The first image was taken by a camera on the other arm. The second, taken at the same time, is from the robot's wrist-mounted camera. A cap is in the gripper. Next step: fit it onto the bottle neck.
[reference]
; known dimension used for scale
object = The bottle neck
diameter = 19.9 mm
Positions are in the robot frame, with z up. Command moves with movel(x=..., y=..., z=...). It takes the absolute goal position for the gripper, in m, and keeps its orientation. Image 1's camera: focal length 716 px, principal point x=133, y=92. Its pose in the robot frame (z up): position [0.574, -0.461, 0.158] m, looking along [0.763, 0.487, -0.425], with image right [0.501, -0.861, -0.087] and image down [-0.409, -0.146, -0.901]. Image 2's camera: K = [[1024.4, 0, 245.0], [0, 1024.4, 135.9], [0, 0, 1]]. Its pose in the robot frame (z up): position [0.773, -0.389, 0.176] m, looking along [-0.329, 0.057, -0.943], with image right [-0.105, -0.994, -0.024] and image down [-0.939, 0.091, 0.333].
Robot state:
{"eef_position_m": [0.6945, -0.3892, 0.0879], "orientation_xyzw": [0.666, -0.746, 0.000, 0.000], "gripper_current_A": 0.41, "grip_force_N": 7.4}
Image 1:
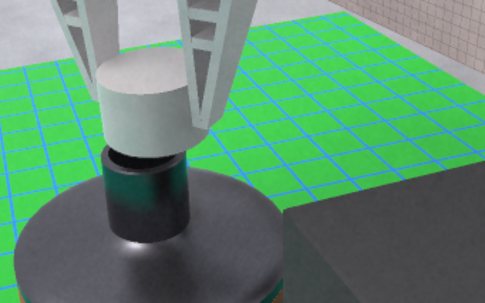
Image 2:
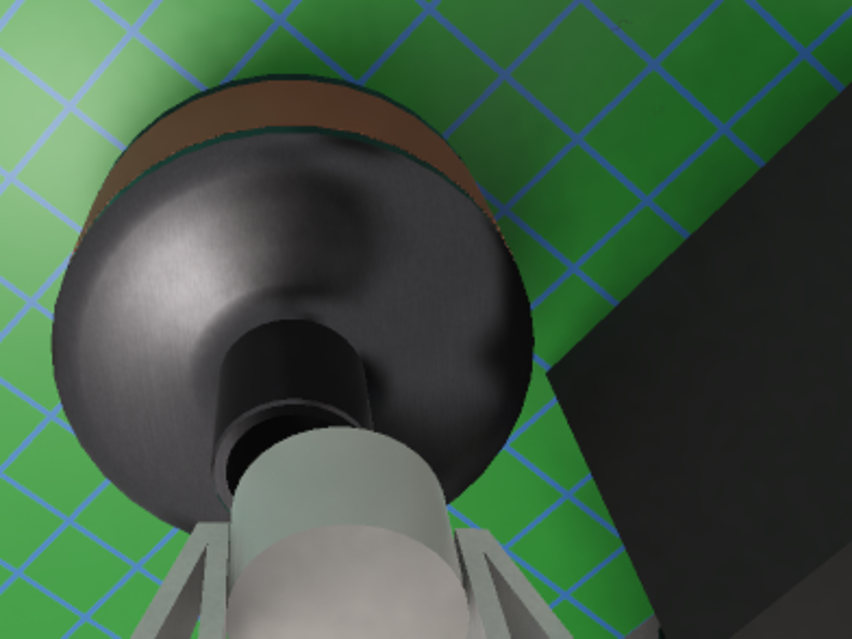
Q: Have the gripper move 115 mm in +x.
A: movel(x=0.8095, y=-0.3892, z=0.0879)
